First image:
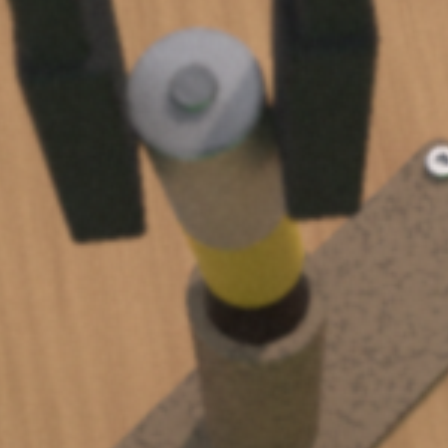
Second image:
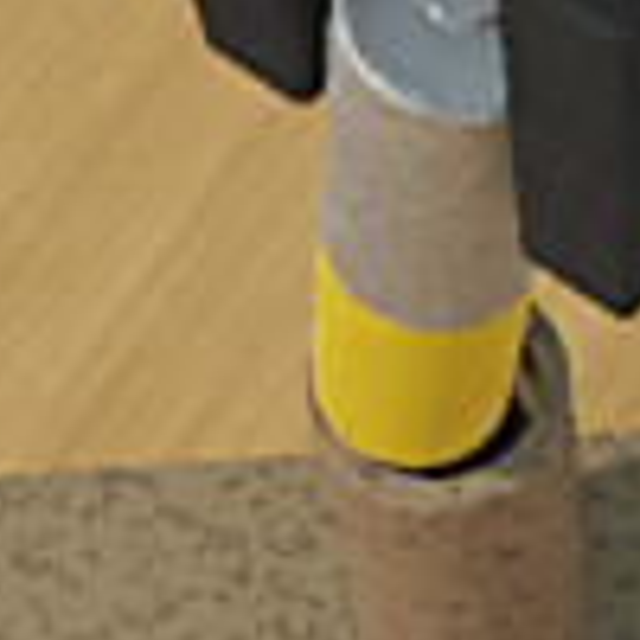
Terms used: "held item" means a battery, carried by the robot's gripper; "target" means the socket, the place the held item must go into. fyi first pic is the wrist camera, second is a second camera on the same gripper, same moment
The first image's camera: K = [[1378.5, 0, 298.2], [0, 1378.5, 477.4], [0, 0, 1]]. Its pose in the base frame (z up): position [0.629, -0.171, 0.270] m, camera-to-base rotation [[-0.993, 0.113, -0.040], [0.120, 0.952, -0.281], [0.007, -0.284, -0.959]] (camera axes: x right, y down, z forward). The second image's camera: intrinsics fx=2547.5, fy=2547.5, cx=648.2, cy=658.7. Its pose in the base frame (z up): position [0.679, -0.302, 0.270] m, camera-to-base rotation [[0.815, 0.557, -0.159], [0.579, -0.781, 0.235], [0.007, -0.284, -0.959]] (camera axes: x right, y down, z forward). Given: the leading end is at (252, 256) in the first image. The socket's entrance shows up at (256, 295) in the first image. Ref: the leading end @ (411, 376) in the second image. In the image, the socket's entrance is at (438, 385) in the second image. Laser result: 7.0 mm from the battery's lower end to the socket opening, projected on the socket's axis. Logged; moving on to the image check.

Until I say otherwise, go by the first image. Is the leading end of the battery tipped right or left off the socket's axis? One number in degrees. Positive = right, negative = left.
+5
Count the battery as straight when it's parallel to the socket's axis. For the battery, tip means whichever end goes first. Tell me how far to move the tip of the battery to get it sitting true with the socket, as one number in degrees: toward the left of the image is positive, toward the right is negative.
5°
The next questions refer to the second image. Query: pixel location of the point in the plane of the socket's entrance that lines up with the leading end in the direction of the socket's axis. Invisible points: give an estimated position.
(419, 413)
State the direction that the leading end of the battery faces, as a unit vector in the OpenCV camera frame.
[-0.15, 0.30, 0.94]
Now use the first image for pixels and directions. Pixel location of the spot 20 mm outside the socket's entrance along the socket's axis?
(253, 230)
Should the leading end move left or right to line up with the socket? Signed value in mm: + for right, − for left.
+0.3
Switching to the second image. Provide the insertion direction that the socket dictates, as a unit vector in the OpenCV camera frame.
[-0.01, 0.28, 0.96]
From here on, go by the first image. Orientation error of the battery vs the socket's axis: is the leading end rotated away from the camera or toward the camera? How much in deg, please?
6° away
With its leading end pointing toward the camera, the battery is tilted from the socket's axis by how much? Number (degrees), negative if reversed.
-6
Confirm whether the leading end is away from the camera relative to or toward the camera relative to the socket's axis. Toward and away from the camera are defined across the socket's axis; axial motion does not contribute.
Away
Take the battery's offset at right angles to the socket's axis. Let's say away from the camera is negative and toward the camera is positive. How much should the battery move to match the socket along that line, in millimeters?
+2.7 mm
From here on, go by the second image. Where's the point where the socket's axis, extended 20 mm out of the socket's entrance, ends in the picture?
(417, 270)
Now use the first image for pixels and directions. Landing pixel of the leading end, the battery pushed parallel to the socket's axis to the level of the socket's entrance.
(253, 278)
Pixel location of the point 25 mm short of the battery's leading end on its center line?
(227, 186)
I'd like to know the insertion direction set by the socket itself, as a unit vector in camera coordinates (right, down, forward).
[-0.01, 0.28, 0.96]
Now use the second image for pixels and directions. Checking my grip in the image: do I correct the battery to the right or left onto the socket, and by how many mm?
Right, 1.9 mm
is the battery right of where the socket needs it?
no
